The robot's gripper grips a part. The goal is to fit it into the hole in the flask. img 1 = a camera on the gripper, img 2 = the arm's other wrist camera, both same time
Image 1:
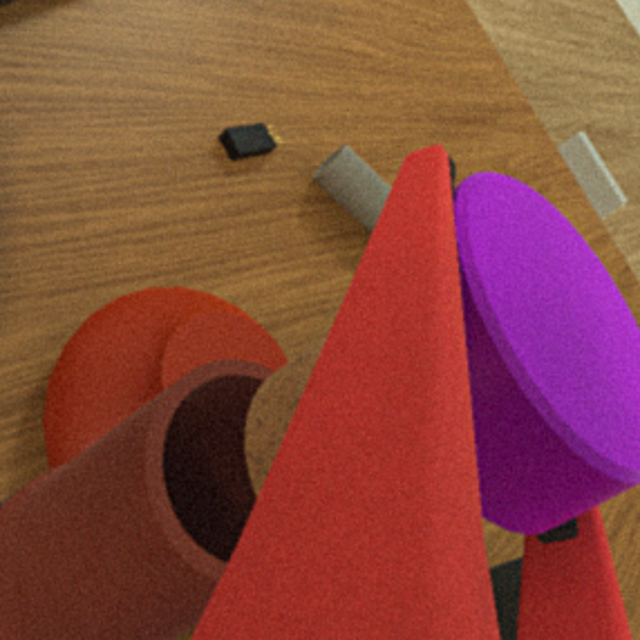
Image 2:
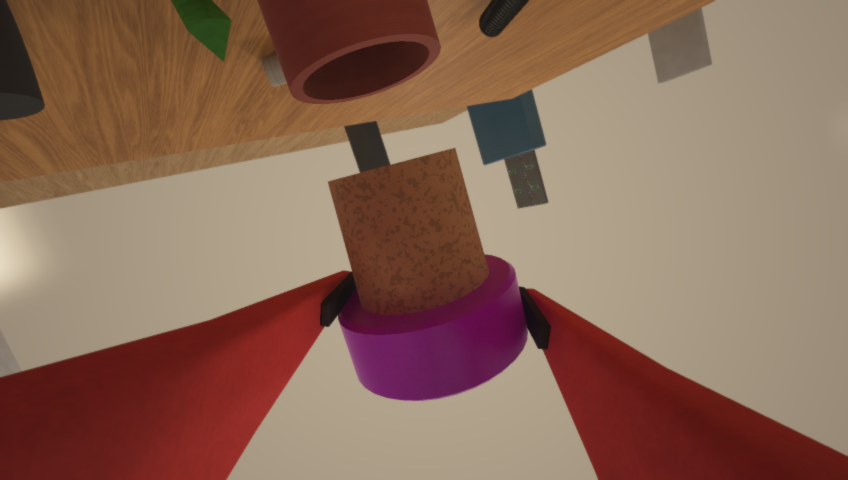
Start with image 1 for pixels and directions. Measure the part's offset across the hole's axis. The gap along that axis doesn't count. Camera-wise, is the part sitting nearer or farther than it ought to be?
nearer

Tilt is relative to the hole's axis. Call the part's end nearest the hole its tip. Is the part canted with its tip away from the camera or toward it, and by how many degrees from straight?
Tip toward the camera, 5°

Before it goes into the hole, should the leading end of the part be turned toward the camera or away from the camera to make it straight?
away
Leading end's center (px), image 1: (324, 459)
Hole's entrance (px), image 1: (248, 463)
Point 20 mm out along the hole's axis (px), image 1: (330, 411)
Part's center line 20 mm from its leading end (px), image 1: (431, 394)
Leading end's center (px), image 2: (391, 164)
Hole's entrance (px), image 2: (367, 74)
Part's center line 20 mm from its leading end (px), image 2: (415, 253)
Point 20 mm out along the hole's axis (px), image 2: (395, 160)
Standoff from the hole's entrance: 21 mm
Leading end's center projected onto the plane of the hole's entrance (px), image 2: (358, 63)
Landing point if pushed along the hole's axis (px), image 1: (233, 515)
